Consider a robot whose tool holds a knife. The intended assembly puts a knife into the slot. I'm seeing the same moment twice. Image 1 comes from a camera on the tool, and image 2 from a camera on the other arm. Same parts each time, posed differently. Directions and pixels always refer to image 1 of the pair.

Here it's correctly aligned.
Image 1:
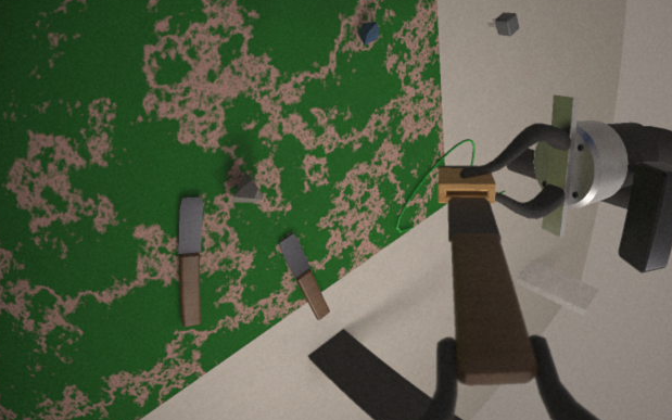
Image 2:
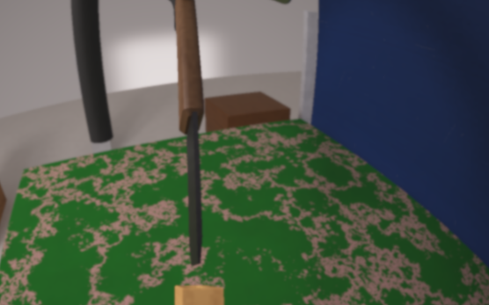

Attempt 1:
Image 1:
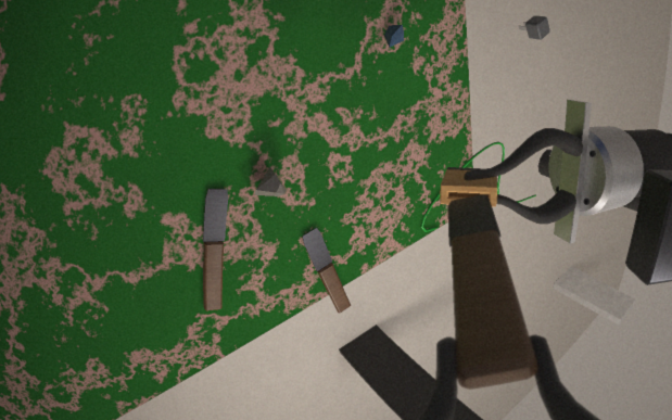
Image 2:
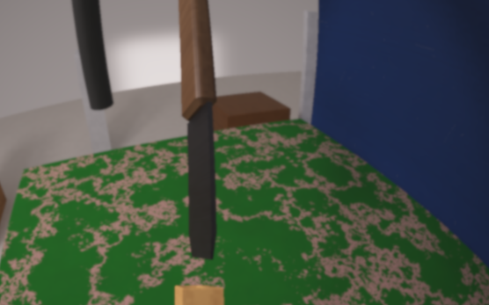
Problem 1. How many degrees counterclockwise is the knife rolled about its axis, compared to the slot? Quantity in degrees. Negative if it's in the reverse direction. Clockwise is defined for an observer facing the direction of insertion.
12
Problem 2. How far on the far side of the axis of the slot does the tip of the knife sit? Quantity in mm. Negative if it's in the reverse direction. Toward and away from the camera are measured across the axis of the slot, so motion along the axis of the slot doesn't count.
-2.0
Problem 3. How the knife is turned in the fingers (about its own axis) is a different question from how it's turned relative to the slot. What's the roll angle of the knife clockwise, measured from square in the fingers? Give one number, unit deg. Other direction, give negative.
-12
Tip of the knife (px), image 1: (467, 198)
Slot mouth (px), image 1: (468, 195)
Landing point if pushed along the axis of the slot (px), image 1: (468, 192)

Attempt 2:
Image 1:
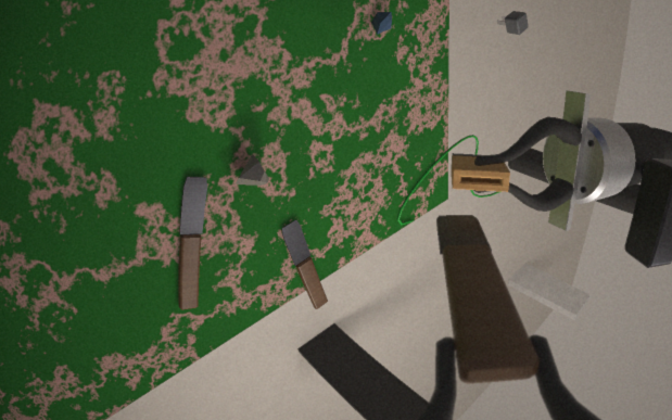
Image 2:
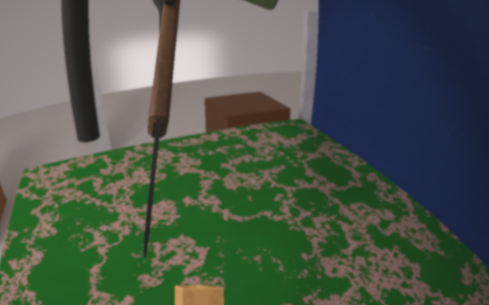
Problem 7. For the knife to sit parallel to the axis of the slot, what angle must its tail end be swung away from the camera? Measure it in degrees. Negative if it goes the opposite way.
4
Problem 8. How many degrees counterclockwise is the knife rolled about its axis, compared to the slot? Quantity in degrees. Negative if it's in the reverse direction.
3
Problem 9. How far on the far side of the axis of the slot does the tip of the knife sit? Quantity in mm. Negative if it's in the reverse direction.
13.4
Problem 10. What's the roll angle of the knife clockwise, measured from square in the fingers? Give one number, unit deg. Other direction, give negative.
0
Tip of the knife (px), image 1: (455, 215)
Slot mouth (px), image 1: (481, 180)
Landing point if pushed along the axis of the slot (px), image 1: (455, 208)

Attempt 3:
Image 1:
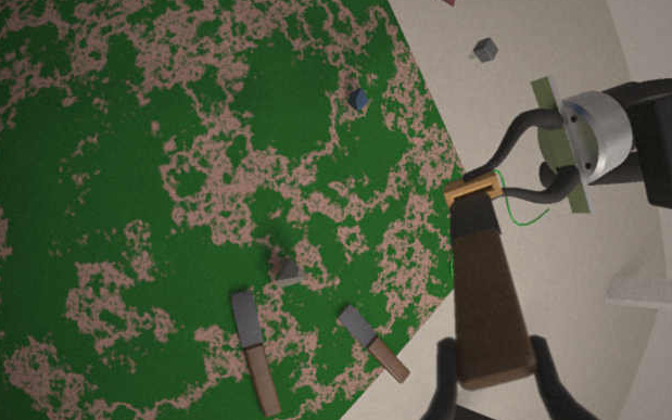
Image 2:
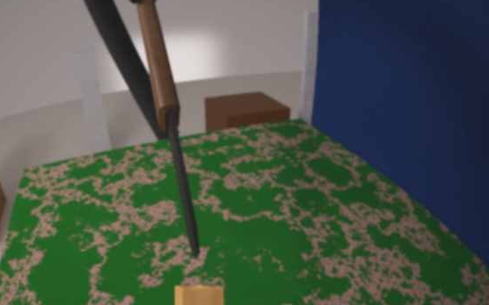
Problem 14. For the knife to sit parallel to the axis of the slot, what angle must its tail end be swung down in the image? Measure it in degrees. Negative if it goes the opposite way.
-9
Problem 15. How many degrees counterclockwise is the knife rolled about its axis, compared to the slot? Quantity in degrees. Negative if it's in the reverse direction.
-2
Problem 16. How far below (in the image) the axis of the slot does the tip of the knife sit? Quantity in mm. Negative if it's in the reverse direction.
0.2
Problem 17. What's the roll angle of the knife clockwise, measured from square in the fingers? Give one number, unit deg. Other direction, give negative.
-19
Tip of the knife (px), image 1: (469, 197)
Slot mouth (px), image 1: (473, 193)
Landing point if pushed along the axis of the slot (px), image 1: (469, 194)

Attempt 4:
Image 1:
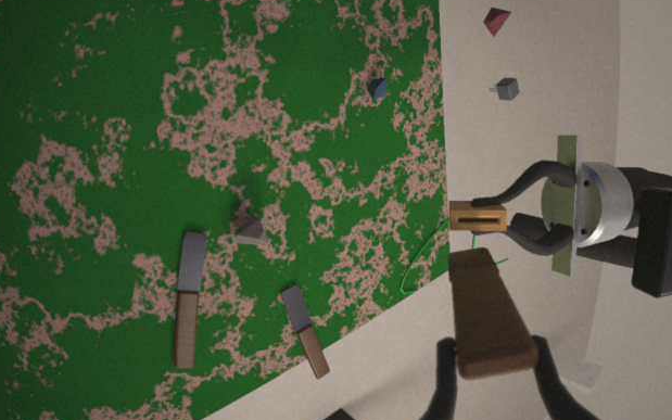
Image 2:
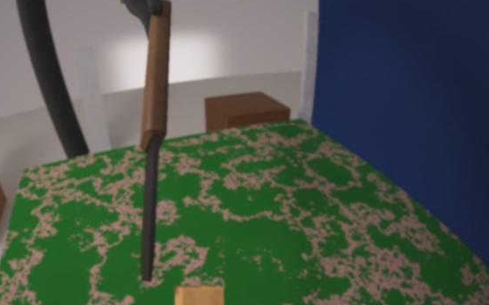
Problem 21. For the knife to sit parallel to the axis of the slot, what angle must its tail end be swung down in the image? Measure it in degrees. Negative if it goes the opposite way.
2
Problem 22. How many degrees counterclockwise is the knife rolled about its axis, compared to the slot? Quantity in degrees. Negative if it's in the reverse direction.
10
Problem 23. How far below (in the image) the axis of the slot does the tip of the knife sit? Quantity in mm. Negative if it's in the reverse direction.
16.4
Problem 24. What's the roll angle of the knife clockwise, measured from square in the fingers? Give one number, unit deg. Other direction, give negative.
-10
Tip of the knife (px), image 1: (467, 250)
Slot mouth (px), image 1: (478, 220)
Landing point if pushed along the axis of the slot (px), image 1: (466, 249)

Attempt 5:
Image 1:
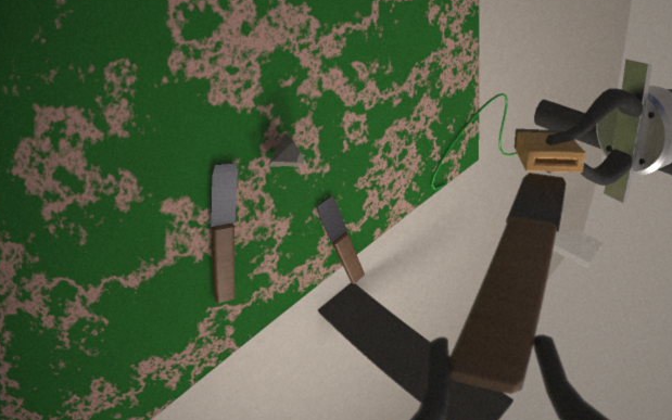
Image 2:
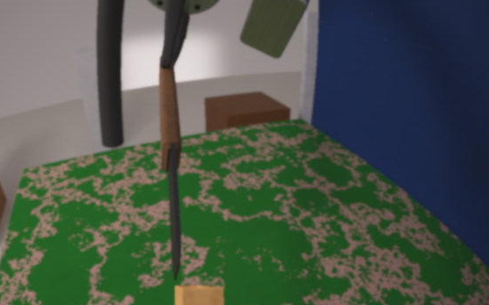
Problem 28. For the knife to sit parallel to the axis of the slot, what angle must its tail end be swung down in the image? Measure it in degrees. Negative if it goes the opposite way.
0
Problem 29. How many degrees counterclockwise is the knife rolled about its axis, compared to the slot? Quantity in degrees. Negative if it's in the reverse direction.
1
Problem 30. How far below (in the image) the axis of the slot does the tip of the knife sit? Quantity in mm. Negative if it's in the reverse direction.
5.5
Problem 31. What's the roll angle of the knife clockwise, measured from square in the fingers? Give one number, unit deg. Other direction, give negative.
-1
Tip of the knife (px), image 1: (546, 175)
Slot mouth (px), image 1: (556, 161)
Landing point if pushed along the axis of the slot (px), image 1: (543, 171)
